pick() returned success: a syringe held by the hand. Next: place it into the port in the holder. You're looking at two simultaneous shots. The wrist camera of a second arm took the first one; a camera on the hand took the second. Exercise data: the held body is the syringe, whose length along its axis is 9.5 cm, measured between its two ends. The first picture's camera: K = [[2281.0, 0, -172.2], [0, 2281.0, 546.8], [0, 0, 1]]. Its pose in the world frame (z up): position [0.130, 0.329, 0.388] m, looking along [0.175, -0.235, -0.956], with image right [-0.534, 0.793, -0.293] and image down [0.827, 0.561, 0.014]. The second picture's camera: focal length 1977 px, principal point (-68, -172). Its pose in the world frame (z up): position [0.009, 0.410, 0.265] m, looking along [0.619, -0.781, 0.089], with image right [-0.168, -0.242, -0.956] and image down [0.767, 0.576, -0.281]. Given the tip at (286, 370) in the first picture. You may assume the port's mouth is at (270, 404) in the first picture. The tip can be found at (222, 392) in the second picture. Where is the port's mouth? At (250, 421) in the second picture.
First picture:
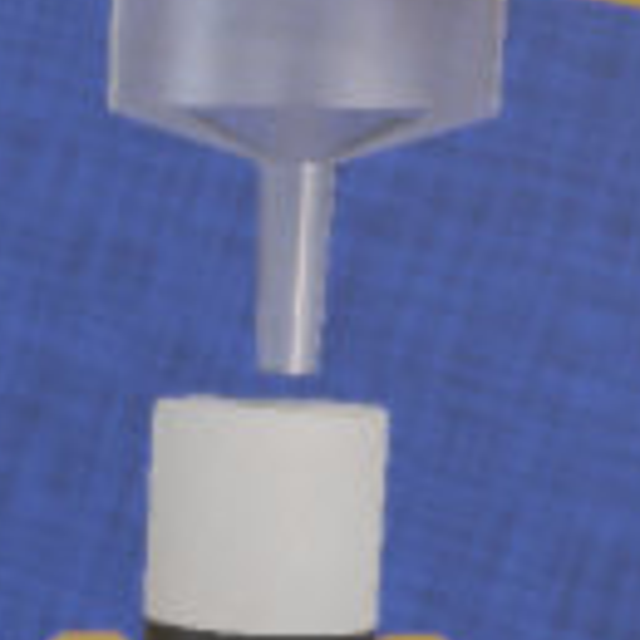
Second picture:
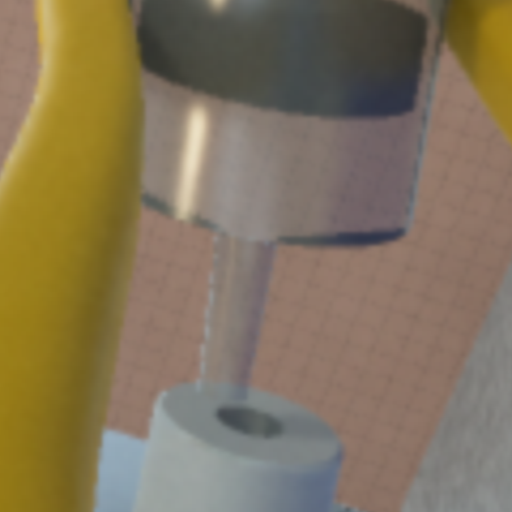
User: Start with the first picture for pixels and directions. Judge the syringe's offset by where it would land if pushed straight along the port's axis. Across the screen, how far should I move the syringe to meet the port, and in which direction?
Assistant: 0.9 mm to the left
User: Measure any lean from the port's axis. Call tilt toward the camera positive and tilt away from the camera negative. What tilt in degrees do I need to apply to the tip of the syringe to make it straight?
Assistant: +3°
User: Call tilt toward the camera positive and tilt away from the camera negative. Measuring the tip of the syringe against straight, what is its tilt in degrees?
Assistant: -3°
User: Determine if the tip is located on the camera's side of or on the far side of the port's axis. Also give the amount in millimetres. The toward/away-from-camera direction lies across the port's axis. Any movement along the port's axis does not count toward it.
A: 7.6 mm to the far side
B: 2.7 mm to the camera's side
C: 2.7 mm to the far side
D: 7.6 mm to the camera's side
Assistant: B
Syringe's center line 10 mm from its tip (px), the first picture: (295, 206)
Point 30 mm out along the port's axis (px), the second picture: (331, 40)
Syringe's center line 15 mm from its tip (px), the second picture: (253, 200)
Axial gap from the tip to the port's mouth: 2.2 mm
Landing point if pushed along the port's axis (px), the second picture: (216, 419)
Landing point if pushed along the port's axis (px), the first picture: (284, 406)
